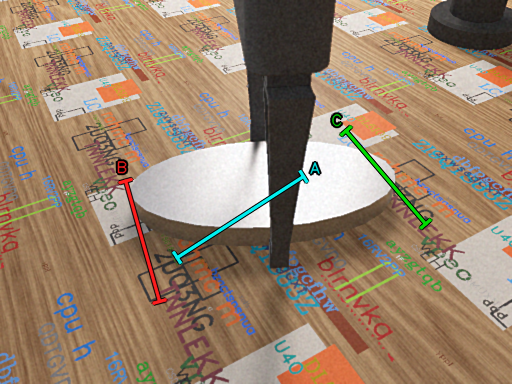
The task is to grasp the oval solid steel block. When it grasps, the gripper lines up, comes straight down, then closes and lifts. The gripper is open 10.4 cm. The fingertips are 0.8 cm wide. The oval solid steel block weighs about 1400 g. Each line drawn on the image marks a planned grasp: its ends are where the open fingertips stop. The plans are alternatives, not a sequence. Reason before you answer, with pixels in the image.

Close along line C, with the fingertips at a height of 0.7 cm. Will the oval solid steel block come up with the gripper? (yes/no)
Open fingertips: (346, 130) and (425, 223)
Way in: clear.
The fingers overlap it by 0.9 cm from their tips.
They meet a corner or a slope.
That's too steep for friction to hold.
Answer: no

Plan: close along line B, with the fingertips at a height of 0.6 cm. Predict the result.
Open fingertips: (125, 181) and (159, 301)
Way in: clear.
The fingers overlap it by 1.0 cm from their tips.
They only catch its edge, so the first finger pushes it aside.
Answer: A finger catches its edge, and pushes it aside.
